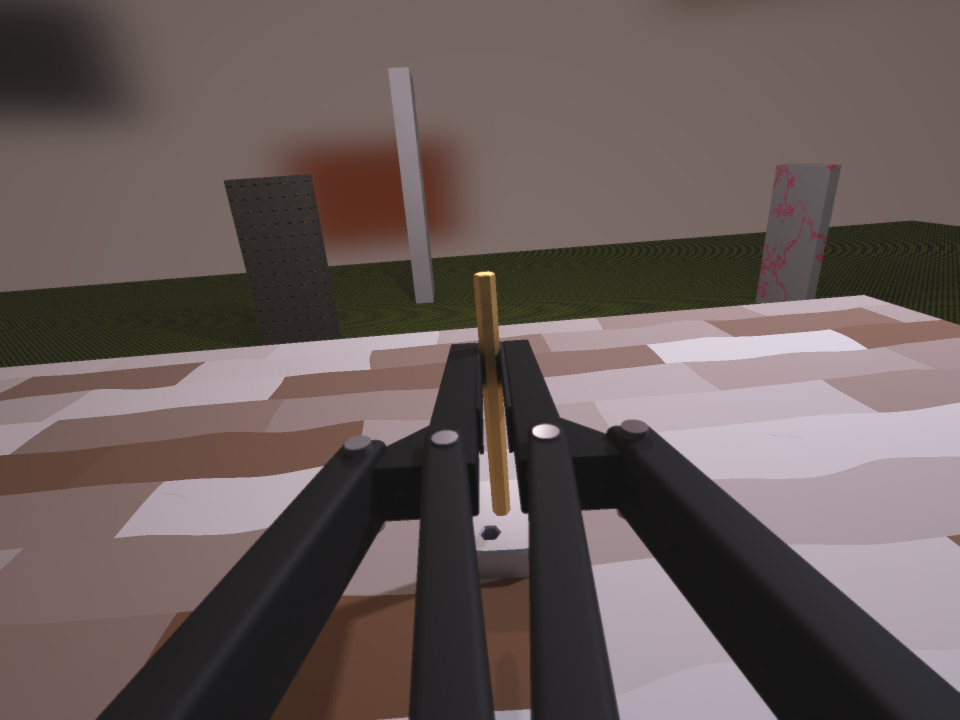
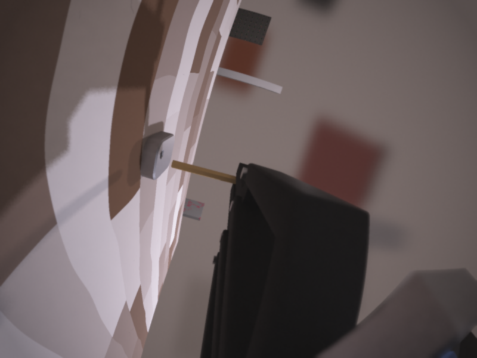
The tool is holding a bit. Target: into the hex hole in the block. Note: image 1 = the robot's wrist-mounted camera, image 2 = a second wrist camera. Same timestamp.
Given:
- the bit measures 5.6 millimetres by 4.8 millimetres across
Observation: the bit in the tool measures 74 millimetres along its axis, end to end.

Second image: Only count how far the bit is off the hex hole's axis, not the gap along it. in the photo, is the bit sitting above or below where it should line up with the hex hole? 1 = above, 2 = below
2
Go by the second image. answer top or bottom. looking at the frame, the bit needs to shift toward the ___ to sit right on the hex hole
top
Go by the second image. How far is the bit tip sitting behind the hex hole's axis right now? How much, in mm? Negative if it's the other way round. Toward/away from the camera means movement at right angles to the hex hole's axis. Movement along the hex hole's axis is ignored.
1.2
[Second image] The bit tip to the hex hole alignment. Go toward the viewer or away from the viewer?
Toward
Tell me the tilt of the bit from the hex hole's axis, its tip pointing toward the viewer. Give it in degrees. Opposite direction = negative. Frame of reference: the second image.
1
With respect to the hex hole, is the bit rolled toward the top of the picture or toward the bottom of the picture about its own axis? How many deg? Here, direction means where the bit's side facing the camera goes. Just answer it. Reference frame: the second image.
0 degrees
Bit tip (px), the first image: (501, 511)
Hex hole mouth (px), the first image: (489, 532)
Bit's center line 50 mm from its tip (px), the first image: (490, 360)
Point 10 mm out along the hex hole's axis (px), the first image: (488, 506)
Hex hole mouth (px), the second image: (161, 154)
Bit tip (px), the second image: (172, 163)
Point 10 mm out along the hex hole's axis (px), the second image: (175, 158)
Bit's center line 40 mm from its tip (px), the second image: (231, 179)
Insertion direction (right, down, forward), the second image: [-0.96, -0.27, -0.11]
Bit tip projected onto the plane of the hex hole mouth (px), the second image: (160, 160)
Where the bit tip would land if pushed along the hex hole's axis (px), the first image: (502, 532)
